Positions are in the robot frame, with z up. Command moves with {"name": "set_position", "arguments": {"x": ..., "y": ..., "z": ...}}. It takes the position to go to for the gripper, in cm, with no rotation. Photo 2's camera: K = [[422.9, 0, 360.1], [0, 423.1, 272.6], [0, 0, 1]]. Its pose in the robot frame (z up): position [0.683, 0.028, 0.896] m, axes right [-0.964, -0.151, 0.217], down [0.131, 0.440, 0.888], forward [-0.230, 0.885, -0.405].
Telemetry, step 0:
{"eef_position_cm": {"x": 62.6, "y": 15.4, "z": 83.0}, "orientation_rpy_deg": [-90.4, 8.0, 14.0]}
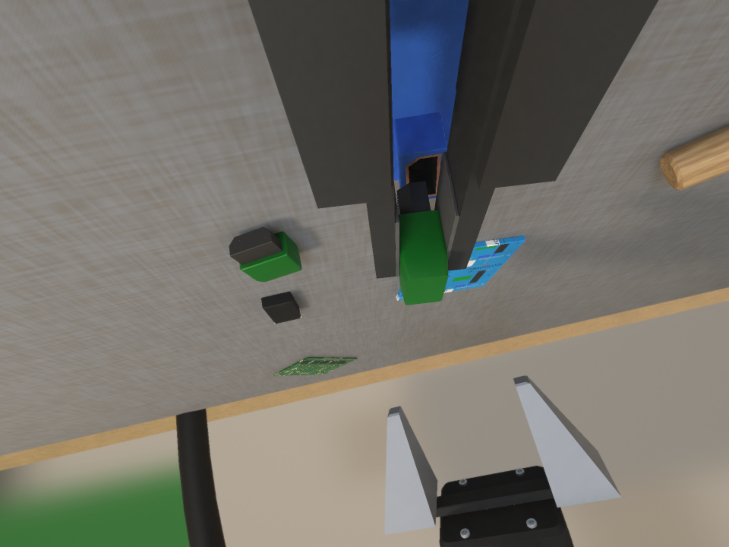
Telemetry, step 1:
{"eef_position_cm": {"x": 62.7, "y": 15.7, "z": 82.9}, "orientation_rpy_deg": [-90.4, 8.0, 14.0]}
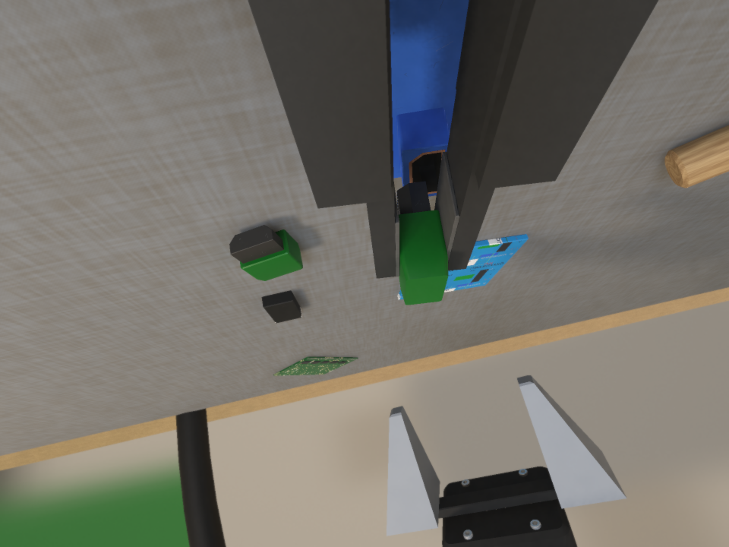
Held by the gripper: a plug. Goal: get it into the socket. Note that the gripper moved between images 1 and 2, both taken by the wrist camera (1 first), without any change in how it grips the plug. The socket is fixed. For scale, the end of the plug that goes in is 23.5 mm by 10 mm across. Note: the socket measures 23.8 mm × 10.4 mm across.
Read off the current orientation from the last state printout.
[-90.4, 8.0, 14.0]

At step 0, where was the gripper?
{"x": 62.6, "y": 15.4, "z": 83.0}

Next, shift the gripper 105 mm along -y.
{"name": "set_position", "arguments": {"x": 62.7, "y": 5.2, "z": 82.9}}
